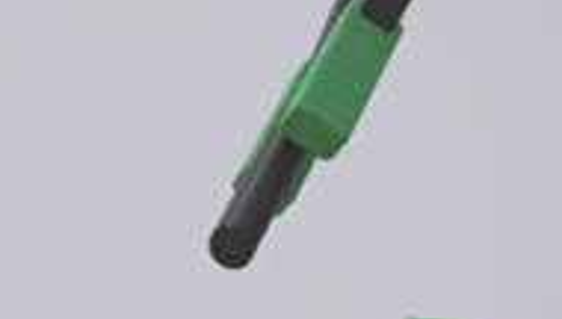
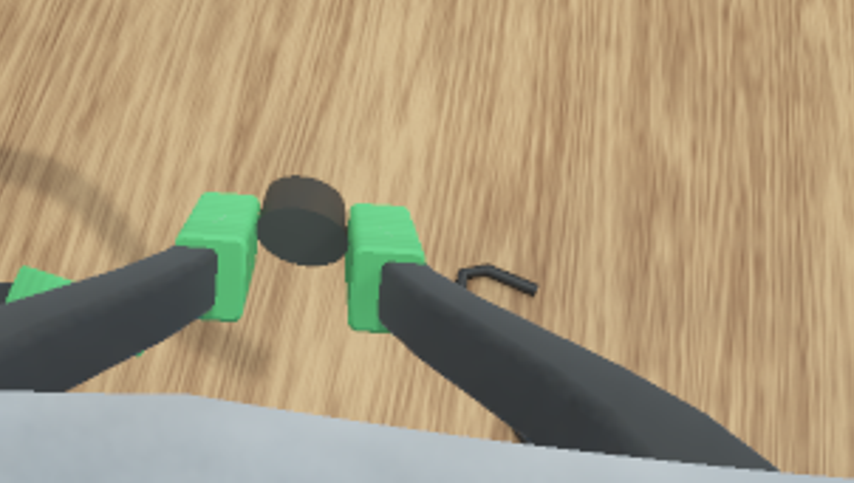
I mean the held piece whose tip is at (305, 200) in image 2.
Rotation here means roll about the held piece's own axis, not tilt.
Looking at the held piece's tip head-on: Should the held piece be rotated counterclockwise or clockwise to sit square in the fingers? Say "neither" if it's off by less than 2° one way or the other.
Clockwise

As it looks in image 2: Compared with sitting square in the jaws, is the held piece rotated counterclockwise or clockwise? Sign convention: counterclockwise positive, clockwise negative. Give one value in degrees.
-10
